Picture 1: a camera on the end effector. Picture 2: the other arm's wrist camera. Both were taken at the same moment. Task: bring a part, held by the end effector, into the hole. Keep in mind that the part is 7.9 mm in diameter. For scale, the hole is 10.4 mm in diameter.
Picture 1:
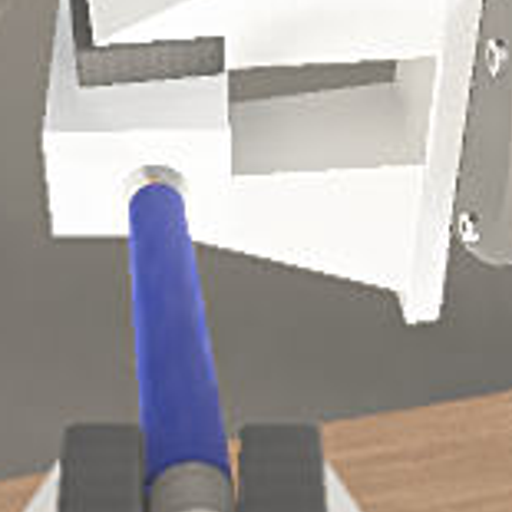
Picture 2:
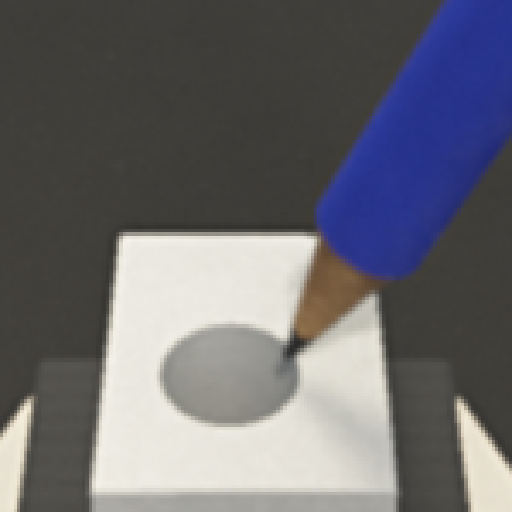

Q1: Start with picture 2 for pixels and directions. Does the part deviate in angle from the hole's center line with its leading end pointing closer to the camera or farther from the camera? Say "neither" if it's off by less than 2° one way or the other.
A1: Farther
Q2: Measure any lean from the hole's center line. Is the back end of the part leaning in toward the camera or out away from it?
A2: toward
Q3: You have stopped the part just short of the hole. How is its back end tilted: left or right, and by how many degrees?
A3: Right, 23°
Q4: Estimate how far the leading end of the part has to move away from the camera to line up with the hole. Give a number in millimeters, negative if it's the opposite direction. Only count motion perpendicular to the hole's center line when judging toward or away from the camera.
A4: 0
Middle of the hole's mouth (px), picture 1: (155, 190)
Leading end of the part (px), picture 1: (152, 175)
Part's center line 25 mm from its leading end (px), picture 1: (160, 242)
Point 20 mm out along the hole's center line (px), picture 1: (152, 291)
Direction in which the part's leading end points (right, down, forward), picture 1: [-0.08, -0.30, 0.95]
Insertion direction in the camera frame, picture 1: [-0.01, -0.65, 0.76]
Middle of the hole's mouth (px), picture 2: (230, 373)
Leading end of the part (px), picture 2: (287, 356)
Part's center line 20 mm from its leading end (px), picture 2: (412, 168)
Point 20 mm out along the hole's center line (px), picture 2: (229, 154)
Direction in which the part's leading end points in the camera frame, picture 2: [-0.40, 0.73, 0.55]
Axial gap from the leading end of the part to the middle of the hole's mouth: 1 mm
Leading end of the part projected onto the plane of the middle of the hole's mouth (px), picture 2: (287, 370)
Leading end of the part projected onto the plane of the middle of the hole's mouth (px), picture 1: (152, 169)
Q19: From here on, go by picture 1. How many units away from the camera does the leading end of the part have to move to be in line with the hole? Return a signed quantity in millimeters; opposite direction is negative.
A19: 4
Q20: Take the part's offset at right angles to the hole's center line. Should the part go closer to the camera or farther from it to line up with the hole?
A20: Farther
